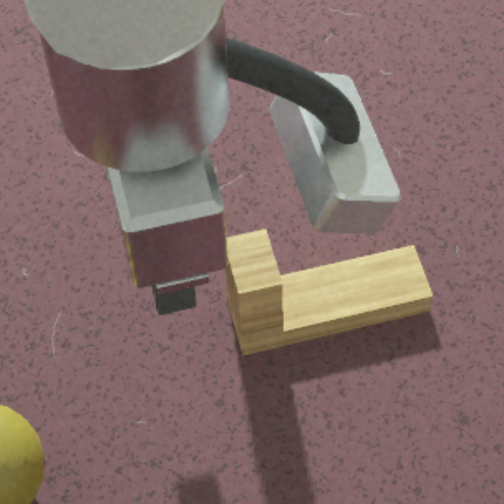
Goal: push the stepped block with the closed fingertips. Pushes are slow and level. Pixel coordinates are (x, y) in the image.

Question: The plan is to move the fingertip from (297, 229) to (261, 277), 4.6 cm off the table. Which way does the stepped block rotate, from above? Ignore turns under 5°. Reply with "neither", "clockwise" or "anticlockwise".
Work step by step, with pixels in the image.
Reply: In the image, it goes mostly down.
The center of mass is at (300, 294). Projected to the push's height, it's at (301, 265).
The push's line passes left of the center of mass.
Pushing down, left of the center of mass, turns it counterclockwise.
Answer: anticlockwise
